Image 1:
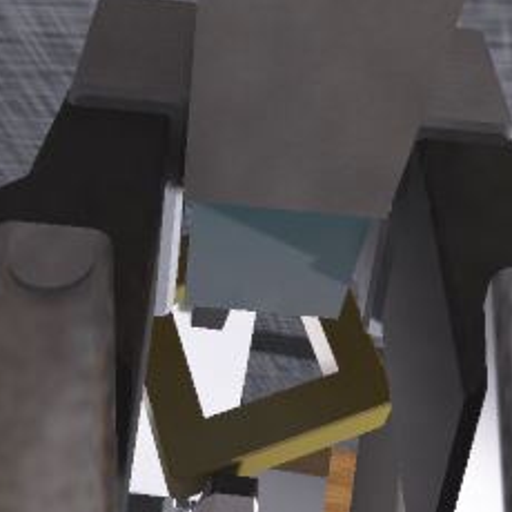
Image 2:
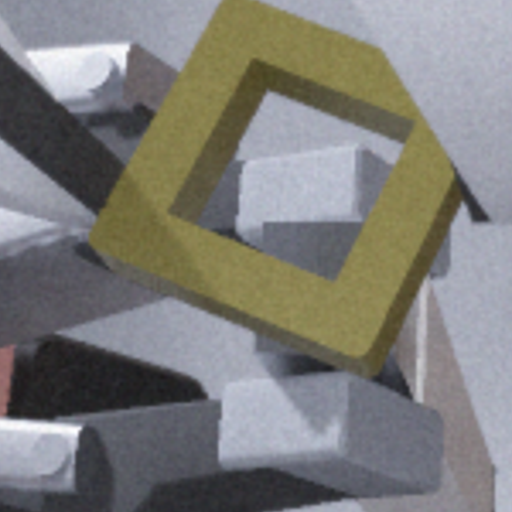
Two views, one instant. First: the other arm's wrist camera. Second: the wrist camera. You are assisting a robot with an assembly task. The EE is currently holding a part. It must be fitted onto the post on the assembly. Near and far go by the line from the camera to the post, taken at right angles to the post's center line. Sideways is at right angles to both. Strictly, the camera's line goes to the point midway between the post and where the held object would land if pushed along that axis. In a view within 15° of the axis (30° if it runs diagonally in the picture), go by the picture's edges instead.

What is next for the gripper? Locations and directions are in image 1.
Turn the part 23° anticlockwise, as seen from its tail end. Move the part 2 mm toward the viewer. Then slide it straight on.
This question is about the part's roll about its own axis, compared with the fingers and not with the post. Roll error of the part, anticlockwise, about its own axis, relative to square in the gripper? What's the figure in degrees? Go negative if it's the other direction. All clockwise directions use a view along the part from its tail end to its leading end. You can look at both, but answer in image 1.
-23
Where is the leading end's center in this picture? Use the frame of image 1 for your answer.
(249, 325)
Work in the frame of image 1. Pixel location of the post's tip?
(264, 239)
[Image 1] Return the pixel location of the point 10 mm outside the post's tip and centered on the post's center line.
(254, 287)
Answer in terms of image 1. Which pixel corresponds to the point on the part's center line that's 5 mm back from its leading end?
(246, 344)
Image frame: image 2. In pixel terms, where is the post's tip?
(327, 286)
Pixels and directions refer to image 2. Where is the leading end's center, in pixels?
(306, 196)
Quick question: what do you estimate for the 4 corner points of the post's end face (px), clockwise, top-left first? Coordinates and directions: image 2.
(263, 221), (399, 221), (393, 353), (253, 353)
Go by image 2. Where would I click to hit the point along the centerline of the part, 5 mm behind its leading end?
(296, 174)
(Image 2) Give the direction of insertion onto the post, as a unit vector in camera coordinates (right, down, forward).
[0.00, 0.35, 0.94]
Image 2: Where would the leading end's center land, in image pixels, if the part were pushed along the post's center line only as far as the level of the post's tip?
(348, 282)
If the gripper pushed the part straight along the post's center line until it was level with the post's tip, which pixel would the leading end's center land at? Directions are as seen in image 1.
(270, 219)
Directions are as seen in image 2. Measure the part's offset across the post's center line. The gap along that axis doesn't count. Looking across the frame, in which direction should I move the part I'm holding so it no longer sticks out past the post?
To the left.
